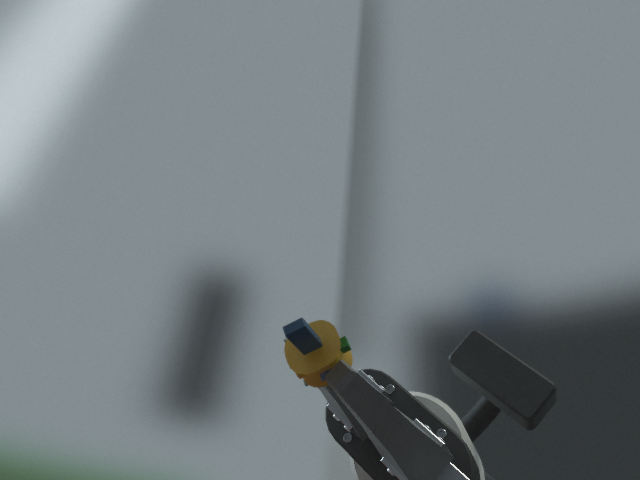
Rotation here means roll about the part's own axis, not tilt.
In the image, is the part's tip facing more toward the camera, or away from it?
Toward
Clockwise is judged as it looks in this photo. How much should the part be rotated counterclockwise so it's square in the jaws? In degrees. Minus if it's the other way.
25
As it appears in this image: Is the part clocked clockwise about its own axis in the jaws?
Yes
